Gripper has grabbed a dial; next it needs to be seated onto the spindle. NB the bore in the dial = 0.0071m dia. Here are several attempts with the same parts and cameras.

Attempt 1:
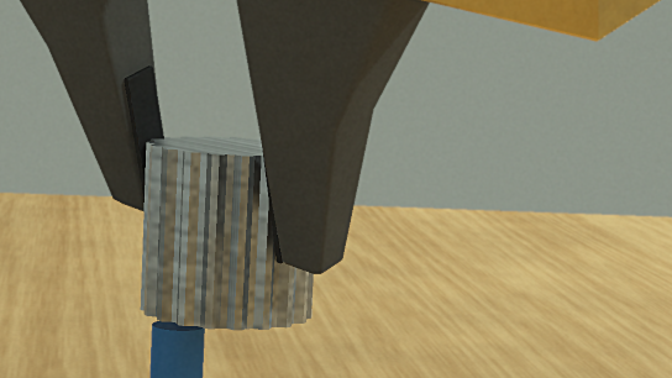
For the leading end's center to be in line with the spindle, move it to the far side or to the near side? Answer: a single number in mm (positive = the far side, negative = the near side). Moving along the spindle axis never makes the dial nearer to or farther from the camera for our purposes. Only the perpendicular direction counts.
-1.7
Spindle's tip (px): (178, 325)
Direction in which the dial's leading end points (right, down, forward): [-0.06, 0.98, 0.19]

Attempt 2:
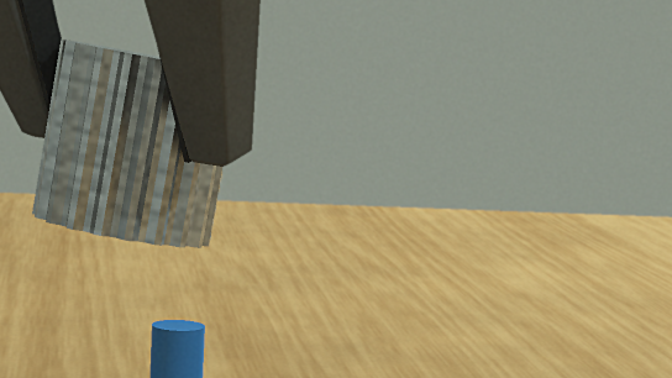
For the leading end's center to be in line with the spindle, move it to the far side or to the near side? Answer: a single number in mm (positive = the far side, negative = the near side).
5.2
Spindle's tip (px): (178, 325)
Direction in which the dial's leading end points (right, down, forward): [-0.19, 0.97, 0.13]

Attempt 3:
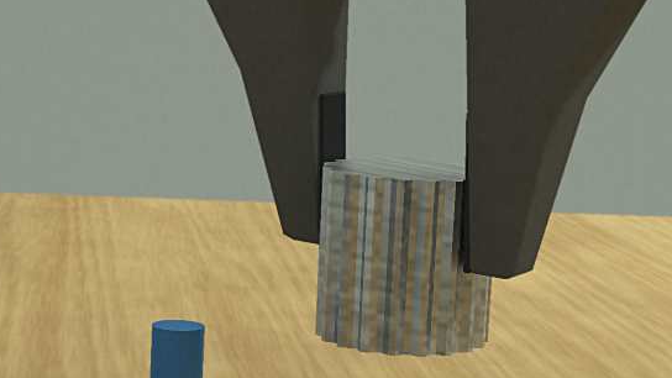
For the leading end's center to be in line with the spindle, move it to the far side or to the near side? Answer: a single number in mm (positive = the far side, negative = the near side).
1.3
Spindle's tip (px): (178, 325)
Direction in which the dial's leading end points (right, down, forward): [-0.05, 0.98, 0.21]

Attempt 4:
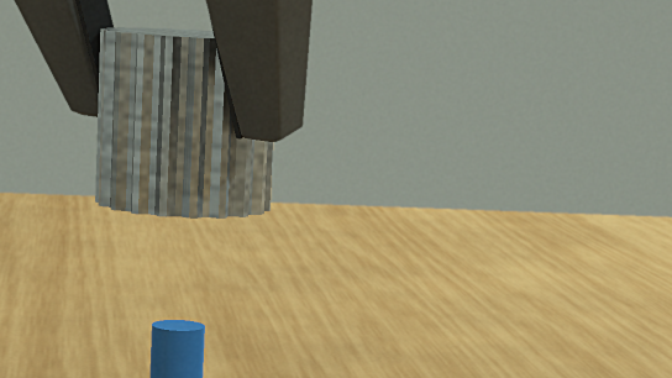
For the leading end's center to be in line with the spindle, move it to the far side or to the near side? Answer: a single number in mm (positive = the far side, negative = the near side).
0.0
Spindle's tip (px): (178, 325)
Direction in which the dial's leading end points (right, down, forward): [-0.06, 0.98, 0.19]

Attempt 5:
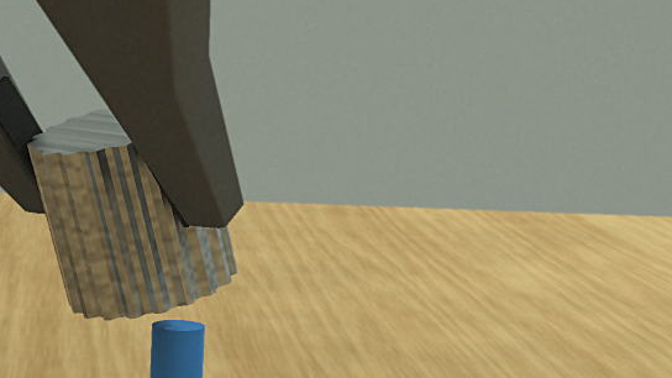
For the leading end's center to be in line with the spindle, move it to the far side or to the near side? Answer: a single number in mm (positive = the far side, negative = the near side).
-1.5
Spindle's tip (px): (178, 325)
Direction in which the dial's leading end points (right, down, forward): [0.19, 0.92, 0.35]

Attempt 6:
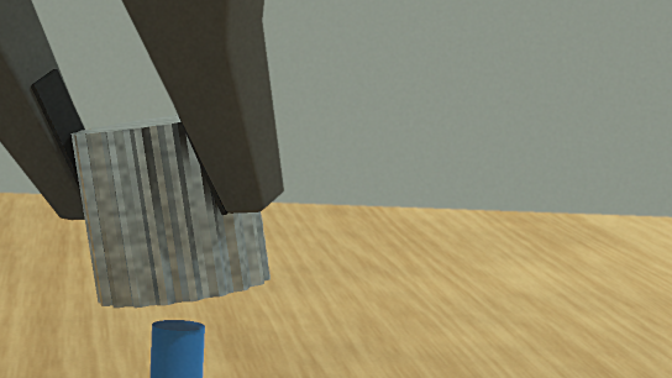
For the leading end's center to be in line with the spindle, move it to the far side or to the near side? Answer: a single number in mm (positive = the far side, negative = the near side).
1.4
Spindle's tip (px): (178, 325)
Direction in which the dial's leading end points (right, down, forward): [0.13, 0.98, 0.16]

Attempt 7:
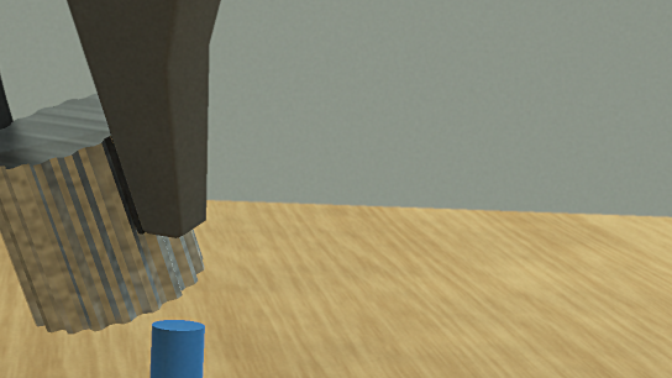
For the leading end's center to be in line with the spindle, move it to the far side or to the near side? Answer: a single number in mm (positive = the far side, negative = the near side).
8.1
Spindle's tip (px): (178, 325)
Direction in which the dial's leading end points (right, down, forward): [0.26, 0.87, 0.41]

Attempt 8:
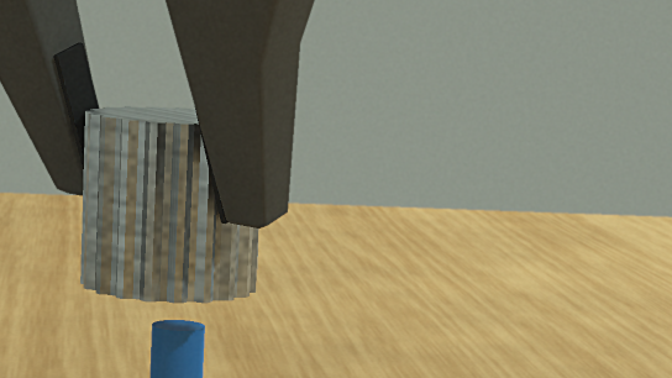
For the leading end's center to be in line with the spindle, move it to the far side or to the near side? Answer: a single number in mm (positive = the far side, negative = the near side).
2.6
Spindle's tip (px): (178, 325)
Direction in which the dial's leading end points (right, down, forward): [-0.06, 0.98, 0.19]
